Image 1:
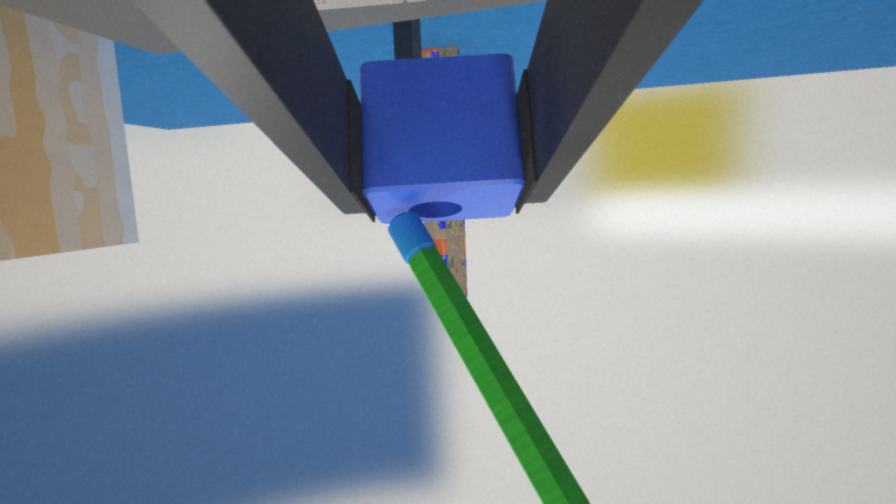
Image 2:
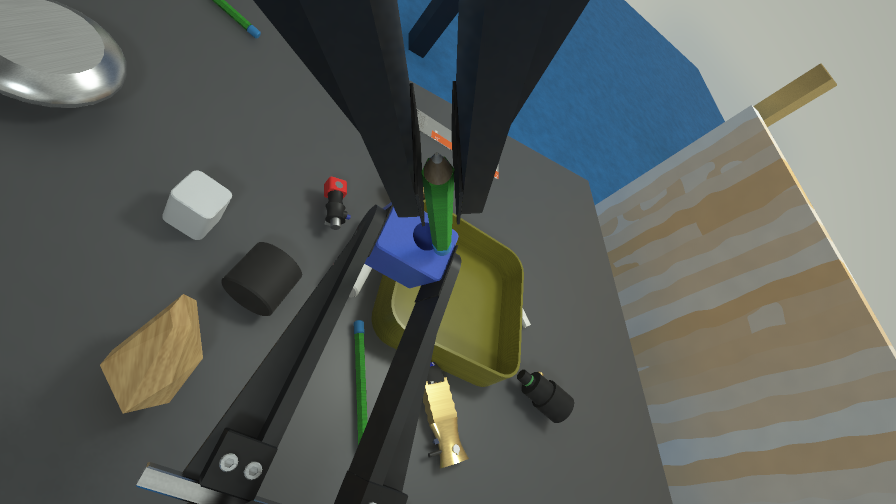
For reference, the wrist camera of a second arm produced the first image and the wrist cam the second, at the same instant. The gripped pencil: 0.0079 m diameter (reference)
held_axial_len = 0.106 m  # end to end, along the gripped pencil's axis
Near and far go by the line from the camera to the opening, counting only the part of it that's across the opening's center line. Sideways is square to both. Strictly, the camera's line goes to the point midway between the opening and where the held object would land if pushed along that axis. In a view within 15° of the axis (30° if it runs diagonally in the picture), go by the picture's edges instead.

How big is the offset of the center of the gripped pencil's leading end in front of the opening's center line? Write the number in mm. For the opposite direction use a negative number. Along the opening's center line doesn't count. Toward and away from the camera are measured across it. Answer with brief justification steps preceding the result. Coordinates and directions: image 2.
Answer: Image 2: leading end at [442, 247], opening at [426, 236]
Image 1: leading end at [401, 220], opening at [435, 210]
Let g be the gap along the axis, d the offset away from image 2's camera, and s the offset downward in image 2
s ≈ 7.1 mm
In image 2 it looks 4.3 mm out along the axis: 0.49 g + 0.87 d - 0.03 s = 4.3
In image 1 it looks 1.9 mm out along the axis: 0.95 g + 0.24 d - 0.19 s = 1.9
Solving: g = 2.5 mm, d = 3.8 mm
Answer: -3.8
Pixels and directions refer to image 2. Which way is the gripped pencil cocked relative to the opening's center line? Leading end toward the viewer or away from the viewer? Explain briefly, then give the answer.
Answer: Leading end at [442, 247]
50 mm back along its center line: [440, 219]
If it were straight, that would be at [511, 220]
The difference has a component of 53.7 px toward the viewer
At about 2.42 px/mm, that's 53.7 / 2.42 = 22.2 mm
Its tail end leans asin(22.2 / 50) = 26° that way, so its leading end points away from the viewer
Answer: Away
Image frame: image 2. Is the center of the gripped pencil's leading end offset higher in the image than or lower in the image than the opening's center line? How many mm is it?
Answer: 7.1 mm lower
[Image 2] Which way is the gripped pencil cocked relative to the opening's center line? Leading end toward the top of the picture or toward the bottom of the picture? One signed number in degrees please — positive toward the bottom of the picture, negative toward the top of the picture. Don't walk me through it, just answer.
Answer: 11
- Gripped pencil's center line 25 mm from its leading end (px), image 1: [454, 311]
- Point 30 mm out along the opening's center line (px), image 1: [442, 340]
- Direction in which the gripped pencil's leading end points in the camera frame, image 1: [-0.48, -0.78, 0.40]
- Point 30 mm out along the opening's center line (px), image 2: [461, 220]
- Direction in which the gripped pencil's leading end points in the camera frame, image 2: [0.00, 0.18, 0.98]
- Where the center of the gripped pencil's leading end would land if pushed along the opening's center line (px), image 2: [439, 248]
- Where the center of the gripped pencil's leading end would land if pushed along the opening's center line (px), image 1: [401, 210]
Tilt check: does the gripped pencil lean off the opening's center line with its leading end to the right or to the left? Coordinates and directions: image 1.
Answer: Left
